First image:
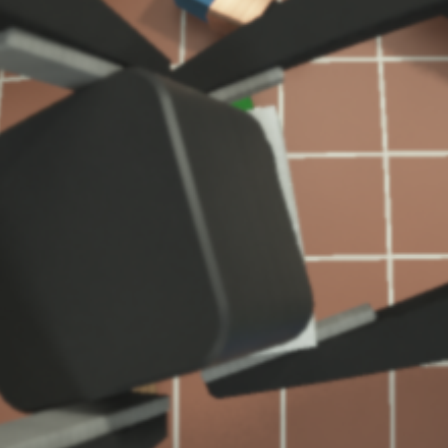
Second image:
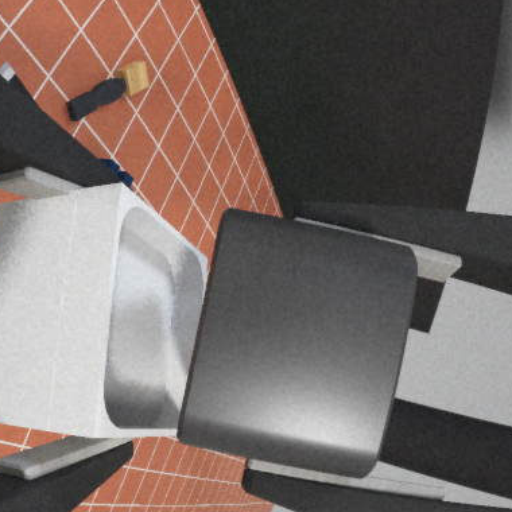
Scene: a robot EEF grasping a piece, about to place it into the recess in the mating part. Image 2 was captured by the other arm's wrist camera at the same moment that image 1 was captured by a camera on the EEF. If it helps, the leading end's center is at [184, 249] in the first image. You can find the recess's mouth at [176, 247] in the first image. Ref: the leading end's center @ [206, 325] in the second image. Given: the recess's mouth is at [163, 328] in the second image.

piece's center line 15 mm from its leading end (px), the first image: [129, 248]
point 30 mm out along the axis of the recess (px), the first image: [134, 268]
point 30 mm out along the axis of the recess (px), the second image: [332, 329]
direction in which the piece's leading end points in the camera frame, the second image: [-0.97, -0.20, 0.13]
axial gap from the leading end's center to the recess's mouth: 9.3 mm
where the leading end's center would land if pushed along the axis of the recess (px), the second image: [156, 325]
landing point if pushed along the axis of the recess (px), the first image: [194, 244]
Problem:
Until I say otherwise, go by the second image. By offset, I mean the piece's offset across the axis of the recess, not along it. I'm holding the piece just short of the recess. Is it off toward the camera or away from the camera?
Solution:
It's off toward the camera.
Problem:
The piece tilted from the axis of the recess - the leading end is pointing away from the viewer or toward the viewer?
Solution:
toward
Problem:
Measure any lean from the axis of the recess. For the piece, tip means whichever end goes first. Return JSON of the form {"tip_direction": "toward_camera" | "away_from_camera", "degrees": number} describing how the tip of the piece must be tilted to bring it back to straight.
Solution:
{"tip_direction": "away_from_camera", "degrees": 17}
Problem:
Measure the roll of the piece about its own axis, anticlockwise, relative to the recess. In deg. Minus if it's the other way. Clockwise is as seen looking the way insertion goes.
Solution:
9
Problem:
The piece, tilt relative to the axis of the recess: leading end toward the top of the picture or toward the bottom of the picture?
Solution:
up
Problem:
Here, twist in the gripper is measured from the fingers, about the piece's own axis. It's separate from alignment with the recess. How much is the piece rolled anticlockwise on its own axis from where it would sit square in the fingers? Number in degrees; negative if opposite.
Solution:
18
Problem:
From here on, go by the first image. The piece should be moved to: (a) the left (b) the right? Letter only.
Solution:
a
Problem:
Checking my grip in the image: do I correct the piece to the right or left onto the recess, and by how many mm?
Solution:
Left, 2.9 mm
